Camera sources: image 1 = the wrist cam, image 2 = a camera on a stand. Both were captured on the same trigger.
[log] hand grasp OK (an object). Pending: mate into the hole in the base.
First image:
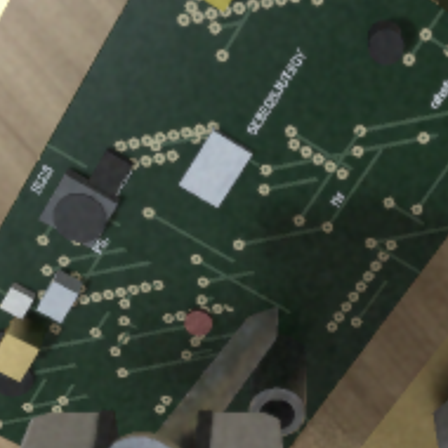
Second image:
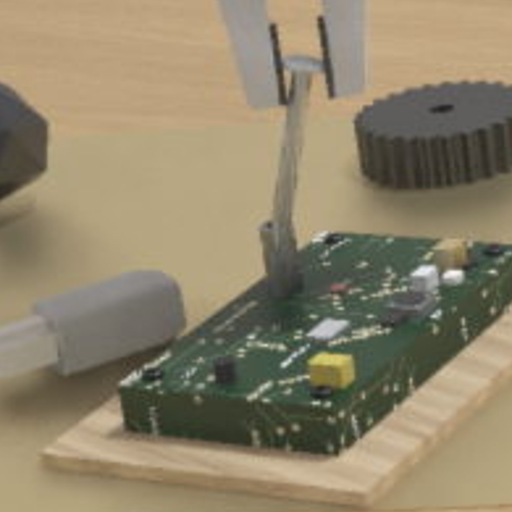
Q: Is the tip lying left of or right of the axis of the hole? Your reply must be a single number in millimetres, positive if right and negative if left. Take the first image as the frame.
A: -1.0
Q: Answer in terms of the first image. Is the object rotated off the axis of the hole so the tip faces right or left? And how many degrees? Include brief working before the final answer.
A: Tip at (276, 309)
30 mm back along its center line: (191, 420)
If it were straight, that would be at (266, 436)
The difference has a component of 76.2 px left
At about 9.36 px/mm, that's 76.2 / 9.36 = 8.1 mm
Its tail end leans asin(8.1 / 30) = 16° that way, so its tip points right
So: right, 16°
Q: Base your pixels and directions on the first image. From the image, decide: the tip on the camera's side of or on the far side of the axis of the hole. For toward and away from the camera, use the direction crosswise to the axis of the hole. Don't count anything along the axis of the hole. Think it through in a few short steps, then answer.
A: The first image: tip at (276, 309), hole at (276, 414)
The second image: tip at (277, 248), hole at (275, 224)
Let g be the gap along the axis, d the offset away from the first image's camera, and s the offset to the right in the first image
s ≈ -1.0 mm
In the first image it looks -13.4 mm out along the axis: 0.53 g + 0.85 d = -13.4
In the second image it looks -5.2 mm out along the axis: 0.94 g + 0.34 d + 0.03 s = -5.2
Solving: g = 0.3 mm, d = -15.9 mm
So: camera's side
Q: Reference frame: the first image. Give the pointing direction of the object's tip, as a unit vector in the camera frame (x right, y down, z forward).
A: [0.23, -0.44, 0.86]
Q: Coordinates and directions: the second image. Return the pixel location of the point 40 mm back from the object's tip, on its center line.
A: (302, 72)
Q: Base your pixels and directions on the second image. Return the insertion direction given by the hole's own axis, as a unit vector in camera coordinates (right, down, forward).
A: [0.14, 0.93, 0.34]
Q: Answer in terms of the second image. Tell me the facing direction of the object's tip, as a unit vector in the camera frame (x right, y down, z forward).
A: [-0.13, 0.92, 0.37]
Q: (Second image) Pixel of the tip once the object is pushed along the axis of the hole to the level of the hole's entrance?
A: (277, 249)
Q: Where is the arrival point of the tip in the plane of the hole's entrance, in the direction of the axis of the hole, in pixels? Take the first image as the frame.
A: (276, 308)
